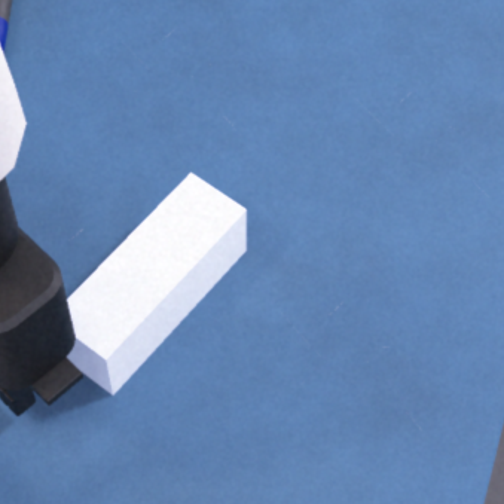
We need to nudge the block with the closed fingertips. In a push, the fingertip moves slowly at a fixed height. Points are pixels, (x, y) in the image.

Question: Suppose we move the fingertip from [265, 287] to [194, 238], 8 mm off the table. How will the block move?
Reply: It slides, and turns counterclockwise by about 25° (seen from above).
